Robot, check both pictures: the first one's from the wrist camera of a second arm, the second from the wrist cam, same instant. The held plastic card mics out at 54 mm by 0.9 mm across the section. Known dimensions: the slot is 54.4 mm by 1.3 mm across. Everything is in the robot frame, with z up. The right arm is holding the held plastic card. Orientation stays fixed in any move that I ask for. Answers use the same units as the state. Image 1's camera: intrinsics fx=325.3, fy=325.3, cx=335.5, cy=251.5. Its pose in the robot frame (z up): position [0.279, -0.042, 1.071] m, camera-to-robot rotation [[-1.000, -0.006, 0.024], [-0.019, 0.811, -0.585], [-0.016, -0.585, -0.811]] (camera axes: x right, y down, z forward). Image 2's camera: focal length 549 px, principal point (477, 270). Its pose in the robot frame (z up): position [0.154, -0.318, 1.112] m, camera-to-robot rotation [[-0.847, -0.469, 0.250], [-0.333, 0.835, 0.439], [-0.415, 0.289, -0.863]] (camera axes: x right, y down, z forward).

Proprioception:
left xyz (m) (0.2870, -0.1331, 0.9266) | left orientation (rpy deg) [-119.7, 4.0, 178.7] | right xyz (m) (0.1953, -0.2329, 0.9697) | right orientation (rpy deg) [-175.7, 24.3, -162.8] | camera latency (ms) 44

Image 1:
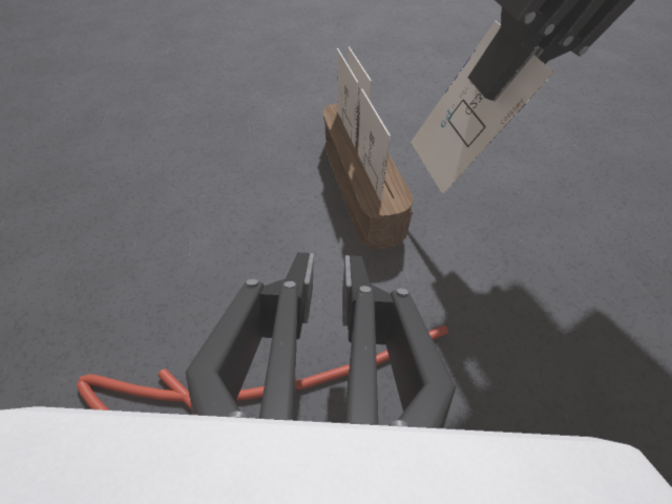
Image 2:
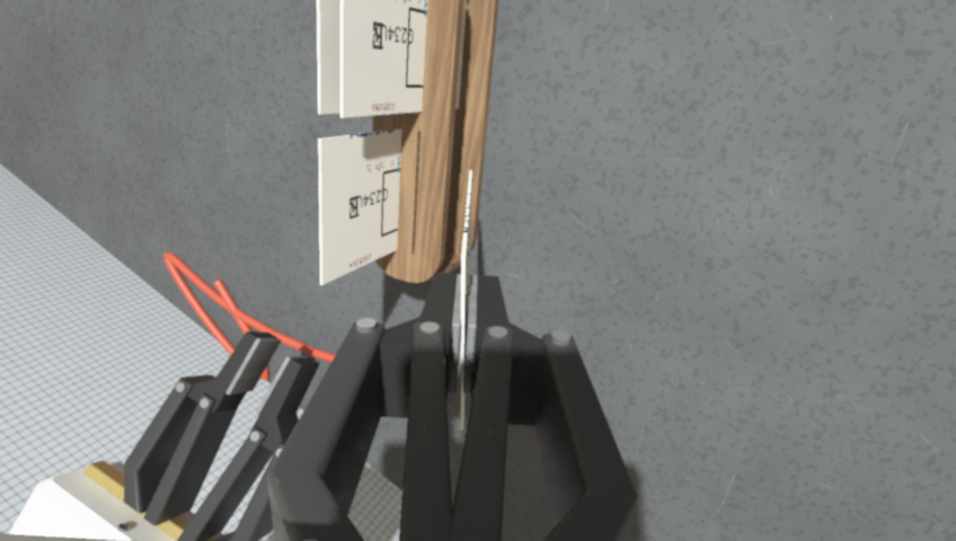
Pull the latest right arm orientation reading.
[-175.7, 24.3, -162.8]
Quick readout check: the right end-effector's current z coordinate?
0.9697
